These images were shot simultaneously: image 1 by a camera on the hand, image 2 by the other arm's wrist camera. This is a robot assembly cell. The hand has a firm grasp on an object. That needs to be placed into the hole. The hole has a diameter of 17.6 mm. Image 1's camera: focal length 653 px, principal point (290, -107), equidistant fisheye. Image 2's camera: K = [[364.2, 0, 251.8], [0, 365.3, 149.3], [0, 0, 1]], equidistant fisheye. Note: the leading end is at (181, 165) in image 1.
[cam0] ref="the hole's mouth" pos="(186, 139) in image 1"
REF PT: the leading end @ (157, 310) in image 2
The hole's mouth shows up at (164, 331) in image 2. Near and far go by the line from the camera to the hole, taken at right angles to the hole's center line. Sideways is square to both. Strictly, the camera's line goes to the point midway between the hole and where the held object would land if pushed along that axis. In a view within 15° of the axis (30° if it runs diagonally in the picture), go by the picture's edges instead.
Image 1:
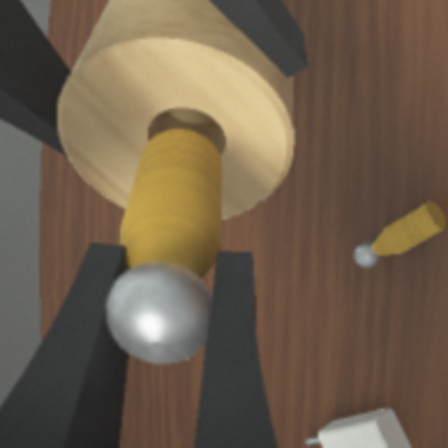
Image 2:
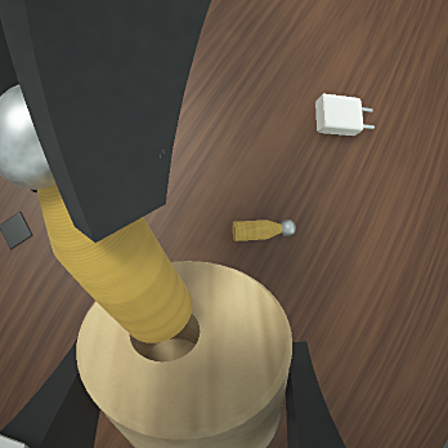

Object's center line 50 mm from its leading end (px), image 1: (160, 316)
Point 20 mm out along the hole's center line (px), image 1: (174, 201)
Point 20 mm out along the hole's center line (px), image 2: (149, 278)
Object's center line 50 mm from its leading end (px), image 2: (32, 130)
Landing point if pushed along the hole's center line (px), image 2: (164, 331)
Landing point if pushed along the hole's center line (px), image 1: (186, 138)

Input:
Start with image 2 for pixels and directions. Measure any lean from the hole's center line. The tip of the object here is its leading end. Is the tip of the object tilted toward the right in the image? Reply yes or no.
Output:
yes

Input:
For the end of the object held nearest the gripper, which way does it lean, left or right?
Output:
left

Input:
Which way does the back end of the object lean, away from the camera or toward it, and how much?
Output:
Toward the camera, 4 degrees.

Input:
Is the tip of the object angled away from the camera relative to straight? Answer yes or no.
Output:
yes
